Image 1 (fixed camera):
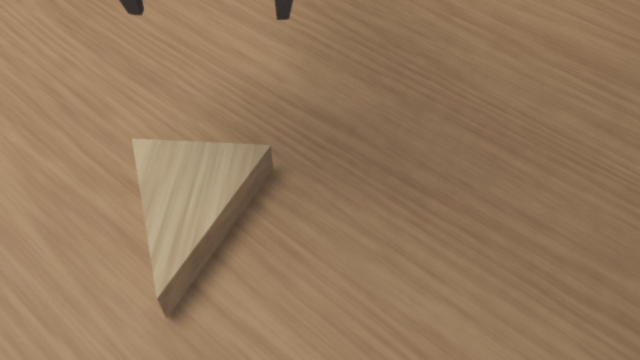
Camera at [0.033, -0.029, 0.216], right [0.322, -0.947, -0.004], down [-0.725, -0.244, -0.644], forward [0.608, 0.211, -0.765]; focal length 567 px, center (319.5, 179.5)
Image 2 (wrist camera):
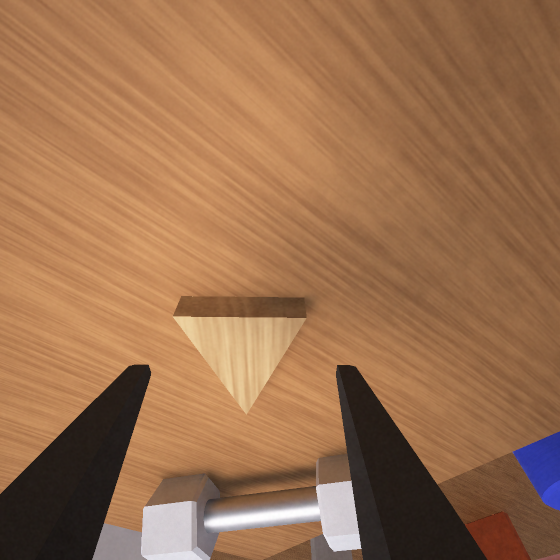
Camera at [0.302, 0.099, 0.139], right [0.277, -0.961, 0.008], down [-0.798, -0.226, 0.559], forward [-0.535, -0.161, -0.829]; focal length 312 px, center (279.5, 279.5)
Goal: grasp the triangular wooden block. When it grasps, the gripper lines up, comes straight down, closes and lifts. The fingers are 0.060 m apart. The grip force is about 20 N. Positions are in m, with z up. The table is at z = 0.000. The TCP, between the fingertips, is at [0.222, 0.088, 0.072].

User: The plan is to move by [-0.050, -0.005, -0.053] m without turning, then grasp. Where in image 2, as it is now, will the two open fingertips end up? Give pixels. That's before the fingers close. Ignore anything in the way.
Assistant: [187, 352] and [295, 352]

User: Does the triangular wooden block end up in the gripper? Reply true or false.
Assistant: false
